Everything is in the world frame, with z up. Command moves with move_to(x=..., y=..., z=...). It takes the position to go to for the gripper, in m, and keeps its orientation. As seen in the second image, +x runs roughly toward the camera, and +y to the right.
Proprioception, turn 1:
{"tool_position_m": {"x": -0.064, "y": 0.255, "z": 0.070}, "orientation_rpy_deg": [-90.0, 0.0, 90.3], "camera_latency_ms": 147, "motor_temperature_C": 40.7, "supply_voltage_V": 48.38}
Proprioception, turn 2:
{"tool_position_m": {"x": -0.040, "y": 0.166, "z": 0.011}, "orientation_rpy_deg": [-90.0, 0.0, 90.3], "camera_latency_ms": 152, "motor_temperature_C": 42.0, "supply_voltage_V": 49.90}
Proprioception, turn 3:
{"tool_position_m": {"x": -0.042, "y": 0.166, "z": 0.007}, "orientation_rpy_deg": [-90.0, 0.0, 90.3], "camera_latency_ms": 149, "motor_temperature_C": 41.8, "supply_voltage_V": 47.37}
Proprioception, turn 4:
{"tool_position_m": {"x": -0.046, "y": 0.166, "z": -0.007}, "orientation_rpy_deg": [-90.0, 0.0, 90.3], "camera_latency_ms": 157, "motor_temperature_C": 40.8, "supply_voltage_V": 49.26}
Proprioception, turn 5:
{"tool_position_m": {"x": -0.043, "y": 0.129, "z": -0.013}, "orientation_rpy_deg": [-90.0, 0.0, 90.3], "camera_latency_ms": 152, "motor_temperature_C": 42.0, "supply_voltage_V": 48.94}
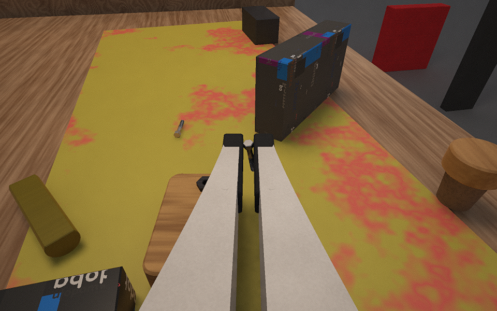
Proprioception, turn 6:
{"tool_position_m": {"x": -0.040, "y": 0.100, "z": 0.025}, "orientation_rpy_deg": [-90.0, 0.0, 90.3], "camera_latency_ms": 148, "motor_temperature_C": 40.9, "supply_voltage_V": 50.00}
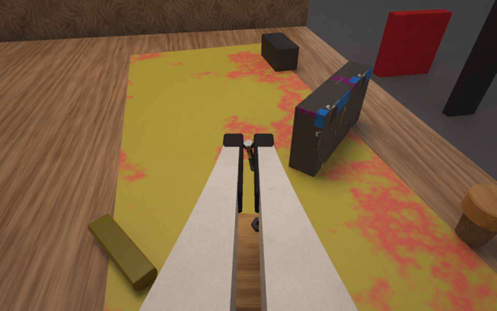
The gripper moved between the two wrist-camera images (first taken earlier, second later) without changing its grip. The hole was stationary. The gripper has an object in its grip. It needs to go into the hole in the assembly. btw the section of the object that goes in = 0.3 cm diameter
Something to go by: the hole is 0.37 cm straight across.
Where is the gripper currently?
{"x": -0.040, "y": 0.100, "z": 0.025}

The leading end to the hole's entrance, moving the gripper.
move_to(x=-0.038, y=0.104, z=-0.017)

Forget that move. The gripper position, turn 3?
{"x": -0.042, "y": 0.166, "z": 0.007}

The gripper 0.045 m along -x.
move_to(x=-0.085, y=0.100, z=0.025)
